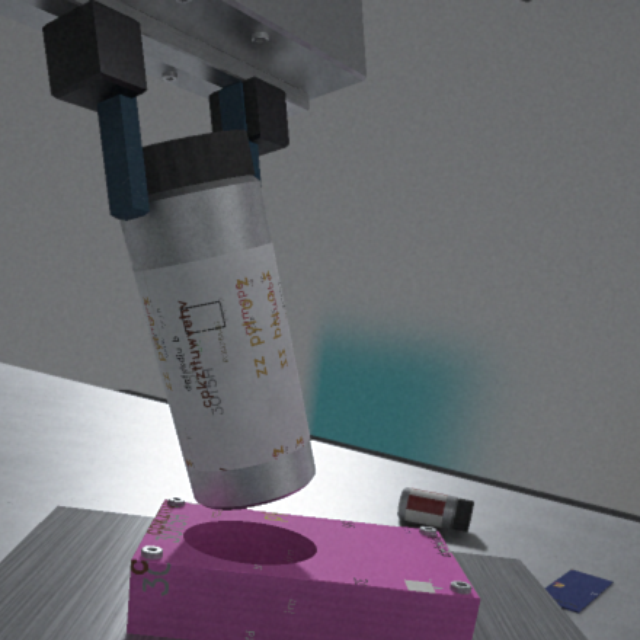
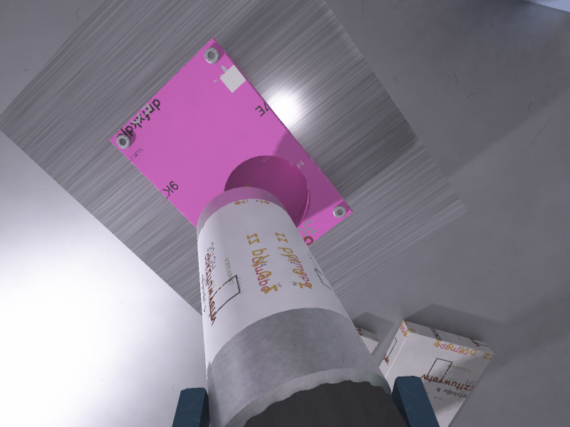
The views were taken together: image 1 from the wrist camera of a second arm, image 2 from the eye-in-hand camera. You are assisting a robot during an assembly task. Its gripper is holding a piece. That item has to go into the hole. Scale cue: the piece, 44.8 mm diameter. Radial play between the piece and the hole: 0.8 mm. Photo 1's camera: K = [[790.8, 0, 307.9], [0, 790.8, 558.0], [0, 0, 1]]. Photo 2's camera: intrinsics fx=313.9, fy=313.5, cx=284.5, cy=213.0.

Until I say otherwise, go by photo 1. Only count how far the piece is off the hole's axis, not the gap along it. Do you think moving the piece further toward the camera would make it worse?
No
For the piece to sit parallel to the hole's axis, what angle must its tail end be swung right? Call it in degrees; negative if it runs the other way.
18.4
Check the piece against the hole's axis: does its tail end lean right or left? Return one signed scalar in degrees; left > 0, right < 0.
18.4
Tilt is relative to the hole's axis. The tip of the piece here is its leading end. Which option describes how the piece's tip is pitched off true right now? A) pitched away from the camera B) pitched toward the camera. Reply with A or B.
A
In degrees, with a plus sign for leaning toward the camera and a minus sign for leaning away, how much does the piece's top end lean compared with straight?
+5.0°
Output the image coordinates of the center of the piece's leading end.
[256, 487]
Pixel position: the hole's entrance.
[250, 541]
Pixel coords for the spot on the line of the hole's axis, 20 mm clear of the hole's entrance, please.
[257, 485]
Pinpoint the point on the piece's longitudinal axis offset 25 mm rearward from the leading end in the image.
[240, 419]
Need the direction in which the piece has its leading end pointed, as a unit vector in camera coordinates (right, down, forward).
[0.19, 0.89, 0.41]
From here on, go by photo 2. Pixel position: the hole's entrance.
[267, 199]
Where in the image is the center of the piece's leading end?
[243, 226]
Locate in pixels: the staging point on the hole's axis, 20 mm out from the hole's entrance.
[265, 210]
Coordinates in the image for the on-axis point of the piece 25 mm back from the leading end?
[252, 256]
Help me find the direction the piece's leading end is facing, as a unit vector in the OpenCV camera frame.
[-0.27, -0.47, 0.84]
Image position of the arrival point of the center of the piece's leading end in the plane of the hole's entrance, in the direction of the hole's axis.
[246, 216]
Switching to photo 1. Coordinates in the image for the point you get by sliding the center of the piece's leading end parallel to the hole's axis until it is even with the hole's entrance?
[251, 528]
